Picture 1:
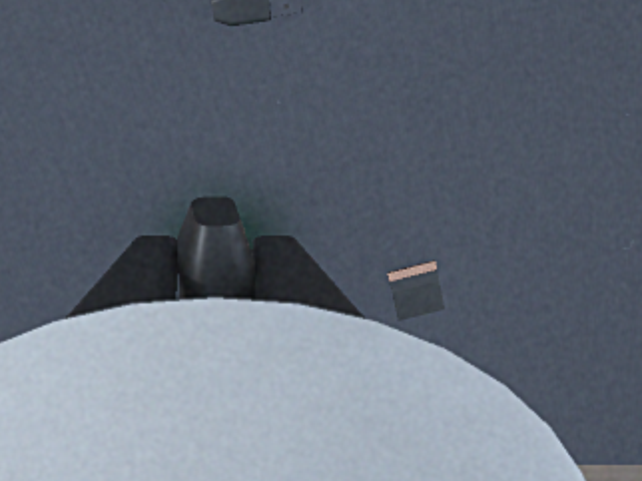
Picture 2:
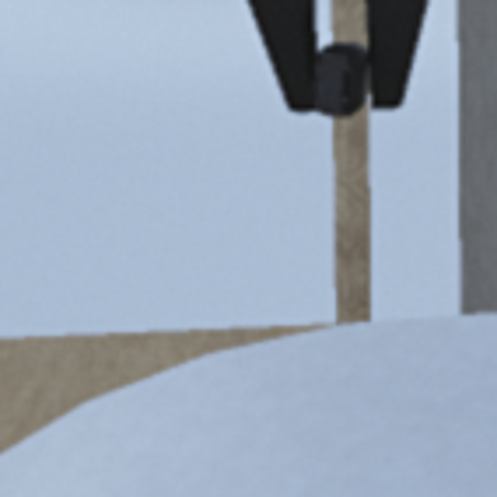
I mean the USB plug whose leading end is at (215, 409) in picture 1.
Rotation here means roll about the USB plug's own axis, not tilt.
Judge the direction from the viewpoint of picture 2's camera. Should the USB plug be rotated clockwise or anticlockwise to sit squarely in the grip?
Anticlockwise

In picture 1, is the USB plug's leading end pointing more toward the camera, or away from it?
Away

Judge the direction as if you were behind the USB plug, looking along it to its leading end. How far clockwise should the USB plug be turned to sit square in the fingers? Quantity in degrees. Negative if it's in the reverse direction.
+8

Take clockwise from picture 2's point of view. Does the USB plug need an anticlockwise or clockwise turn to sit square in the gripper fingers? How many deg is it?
Anticlockwise, 8°
